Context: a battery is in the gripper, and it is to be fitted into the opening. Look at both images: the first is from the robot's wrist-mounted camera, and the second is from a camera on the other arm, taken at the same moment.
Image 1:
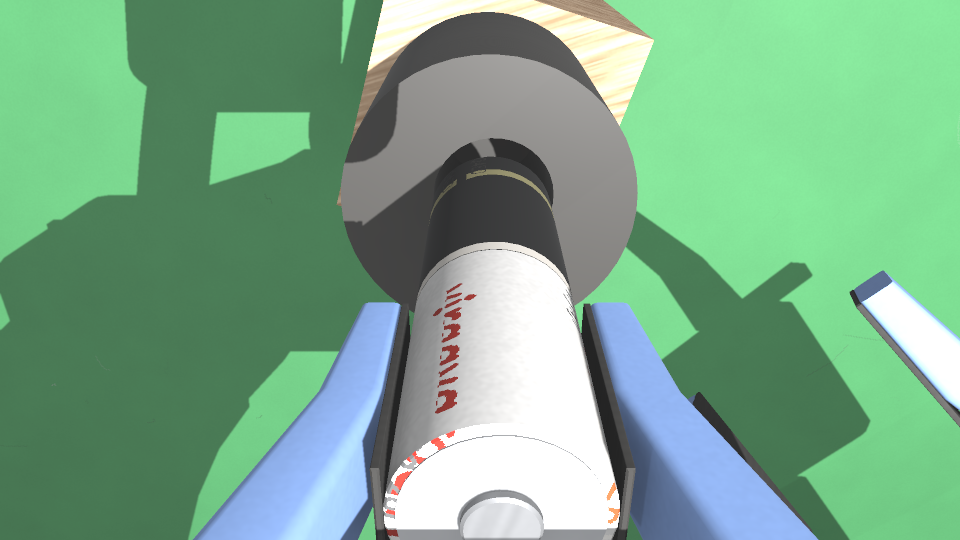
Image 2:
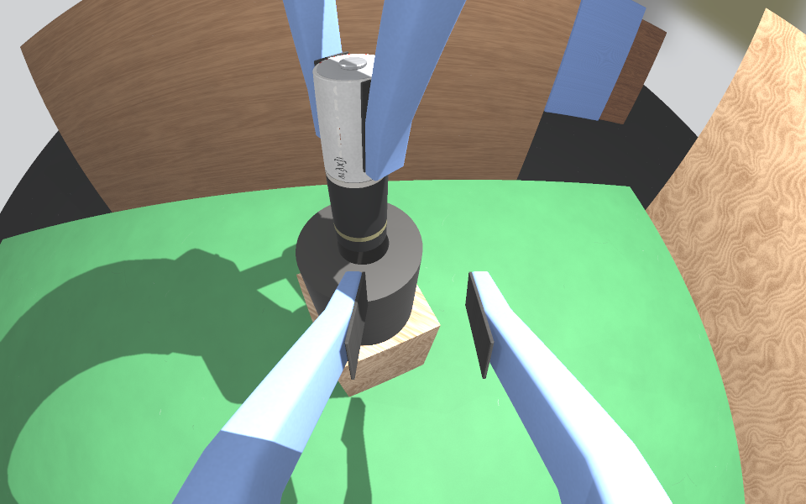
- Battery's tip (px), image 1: x=491, y=213
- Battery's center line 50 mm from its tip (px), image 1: x=497, y=383
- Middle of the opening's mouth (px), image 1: x=493, y=196
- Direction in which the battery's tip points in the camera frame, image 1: [0.00, -0.46, 0.89]
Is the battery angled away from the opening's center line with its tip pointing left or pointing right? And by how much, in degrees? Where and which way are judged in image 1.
0°
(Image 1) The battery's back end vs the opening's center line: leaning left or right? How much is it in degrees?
0°
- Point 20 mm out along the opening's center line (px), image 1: x=495, y=242
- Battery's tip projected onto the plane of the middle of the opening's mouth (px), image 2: x=362, y=242
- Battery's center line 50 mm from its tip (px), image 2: x=354, y=127
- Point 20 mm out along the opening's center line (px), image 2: x=360, y=211
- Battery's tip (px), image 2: x=361, y=231
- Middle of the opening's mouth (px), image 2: x=363, y=242
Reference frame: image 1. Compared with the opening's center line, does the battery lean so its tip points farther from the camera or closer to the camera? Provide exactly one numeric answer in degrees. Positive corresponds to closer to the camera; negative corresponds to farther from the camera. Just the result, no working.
0
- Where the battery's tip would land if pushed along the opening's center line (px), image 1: x=490, y=197
